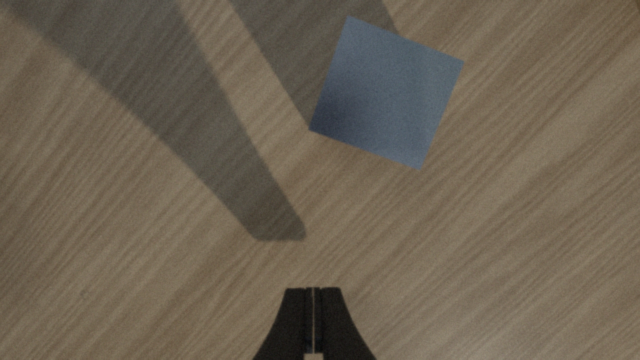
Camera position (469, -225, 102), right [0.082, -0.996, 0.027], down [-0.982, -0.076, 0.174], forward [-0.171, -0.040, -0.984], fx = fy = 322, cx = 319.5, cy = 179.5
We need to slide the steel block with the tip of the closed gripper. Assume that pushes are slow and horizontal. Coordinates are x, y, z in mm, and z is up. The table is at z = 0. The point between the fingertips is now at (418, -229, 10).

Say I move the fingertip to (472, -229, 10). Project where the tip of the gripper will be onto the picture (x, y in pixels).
(326, 114)

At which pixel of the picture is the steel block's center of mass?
(373, 100)

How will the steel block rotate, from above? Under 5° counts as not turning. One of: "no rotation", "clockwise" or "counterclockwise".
clockwise
